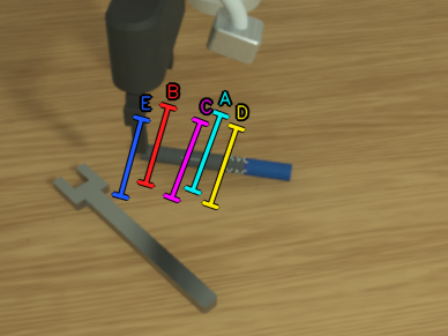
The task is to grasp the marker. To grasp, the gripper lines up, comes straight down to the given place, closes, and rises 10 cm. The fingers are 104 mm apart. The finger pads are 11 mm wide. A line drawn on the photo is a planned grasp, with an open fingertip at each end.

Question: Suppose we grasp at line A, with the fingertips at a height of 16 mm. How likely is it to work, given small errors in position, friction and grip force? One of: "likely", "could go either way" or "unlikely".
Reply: unlikely
